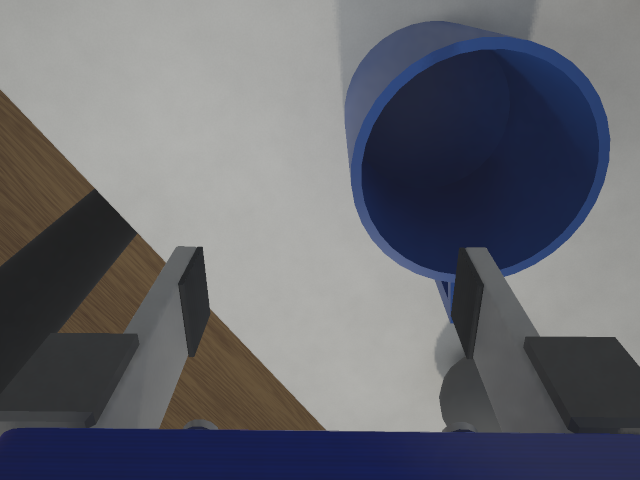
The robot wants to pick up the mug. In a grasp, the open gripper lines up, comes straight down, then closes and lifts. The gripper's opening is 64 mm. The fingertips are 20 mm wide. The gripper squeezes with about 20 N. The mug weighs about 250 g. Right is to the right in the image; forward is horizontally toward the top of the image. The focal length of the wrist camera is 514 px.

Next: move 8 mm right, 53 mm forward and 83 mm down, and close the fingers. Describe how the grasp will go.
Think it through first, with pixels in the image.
Open fingertips: (266, 38) and (444, 37)
Their height above the table: 65 mm
Way in: a finger hits the mug at (467, 41).
Answer: A finger hits the mug on the way in.
